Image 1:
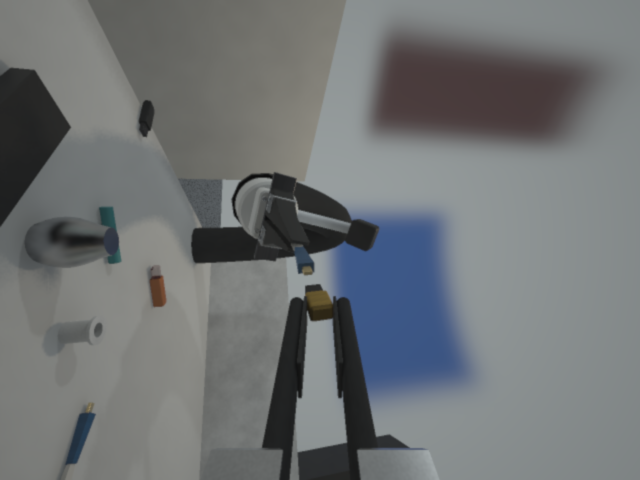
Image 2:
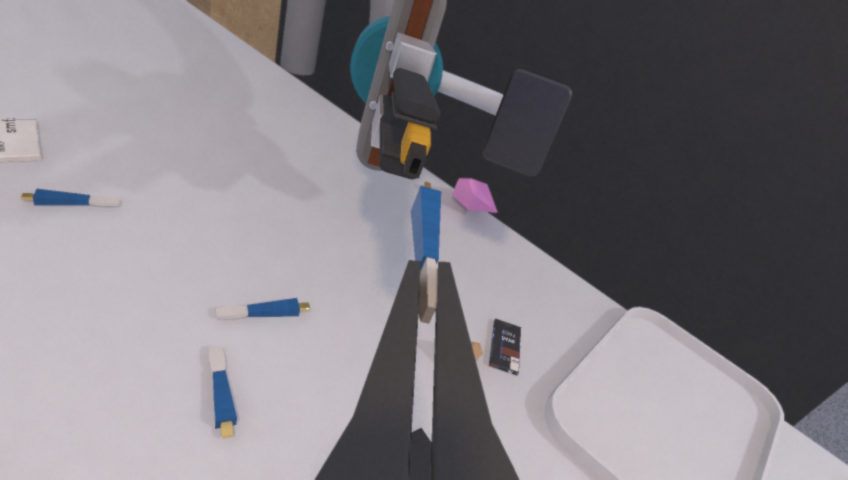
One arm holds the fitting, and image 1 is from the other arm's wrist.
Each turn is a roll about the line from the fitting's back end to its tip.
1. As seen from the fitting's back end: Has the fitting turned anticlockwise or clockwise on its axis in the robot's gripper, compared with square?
Clockwise

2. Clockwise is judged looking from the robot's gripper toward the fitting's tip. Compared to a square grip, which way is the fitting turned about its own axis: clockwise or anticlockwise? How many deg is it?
Clockwise, 16.9 degrees
